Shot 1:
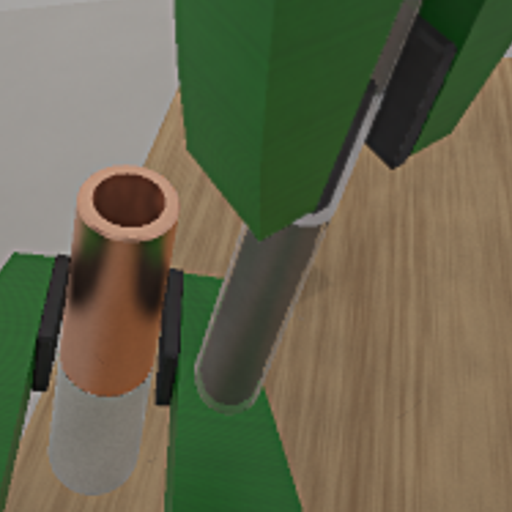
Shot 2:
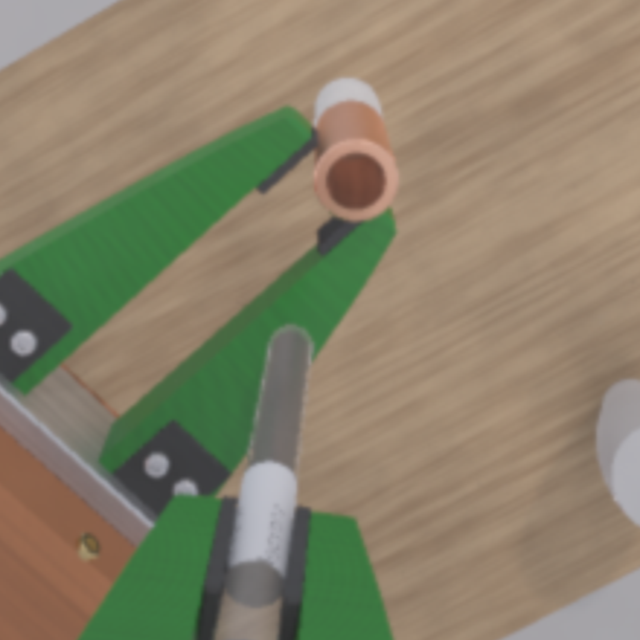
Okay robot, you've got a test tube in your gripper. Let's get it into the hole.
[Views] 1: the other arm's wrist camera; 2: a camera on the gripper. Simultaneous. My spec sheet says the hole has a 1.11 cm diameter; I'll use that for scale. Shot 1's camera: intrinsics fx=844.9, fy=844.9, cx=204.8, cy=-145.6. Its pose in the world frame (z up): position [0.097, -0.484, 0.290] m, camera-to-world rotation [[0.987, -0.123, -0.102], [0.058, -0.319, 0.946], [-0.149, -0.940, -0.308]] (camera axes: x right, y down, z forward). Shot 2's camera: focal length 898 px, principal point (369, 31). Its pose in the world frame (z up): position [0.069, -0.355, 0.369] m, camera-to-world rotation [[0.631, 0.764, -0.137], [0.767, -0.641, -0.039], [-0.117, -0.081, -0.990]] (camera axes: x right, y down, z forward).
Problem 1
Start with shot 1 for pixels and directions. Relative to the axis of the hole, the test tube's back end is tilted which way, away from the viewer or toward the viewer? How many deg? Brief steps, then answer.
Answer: If it were straight, the test tube would be seen about 39° from end-on
It's seen about 31° from end-on
Its back end leans 39 - 31 = 8° toward the viewer, so its tip points away from the viewer
Answer: toward, 8 degrees
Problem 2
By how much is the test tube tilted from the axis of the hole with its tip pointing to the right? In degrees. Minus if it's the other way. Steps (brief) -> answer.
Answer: Tip at (225, 381)
20 mm back along its center line: (265, 277)
If it were straight, that would be at (253, 252)
The difference has a component of 13.7 px to the right
At about 9.28 px/mm, that's 13.7 / 9.28 = 1.5 mm
Its back end leans asin(1.5 / 20) = 4° that way, so its tip points to the left
Answer: -4
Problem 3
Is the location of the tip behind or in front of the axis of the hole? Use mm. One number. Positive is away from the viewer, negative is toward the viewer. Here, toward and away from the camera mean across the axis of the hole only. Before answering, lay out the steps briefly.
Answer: Shot 1: tip at (225, 381), hole at (129, 199)
Shot 2: tip at (291, 342), hole at (356, 181)
Let g be the gap along the axis, d the offset away from shot 1's camera, and s the offset to the right in shot 1
s ≈ 16.6 mm
In shot 1 it looks -18.4 mm out along the axis: 0.73 g + 0.68 d - 0.06 s = -18.4
In shot 2 it looks -15.6 mm across the axis (right is positive): 0.86 d + 0.51 s = -15.6
Solving: g = 2.2 mm, d = -28.0 mm
Answer: -28.0
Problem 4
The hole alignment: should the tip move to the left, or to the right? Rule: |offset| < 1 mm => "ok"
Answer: left
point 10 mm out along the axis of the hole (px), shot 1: (136, 145)
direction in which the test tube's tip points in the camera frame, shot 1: [-0.20, 0.86, 0.48]
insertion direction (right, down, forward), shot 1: [-0.14, 0.93, 0.34]
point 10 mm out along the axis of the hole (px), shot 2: (358, 200)
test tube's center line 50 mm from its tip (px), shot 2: (255, 578)
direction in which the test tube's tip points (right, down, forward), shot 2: [0.01, -0.30, 0.95]
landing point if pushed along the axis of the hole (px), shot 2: (291, 336)
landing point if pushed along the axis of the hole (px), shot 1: (223, 394)
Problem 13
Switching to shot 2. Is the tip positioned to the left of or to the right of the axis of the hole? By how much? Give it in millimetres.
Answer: left, 12.2 mm
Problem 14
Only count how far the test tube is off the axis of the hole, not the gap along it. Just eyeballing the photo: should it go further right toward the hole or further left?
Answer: It should go further right.
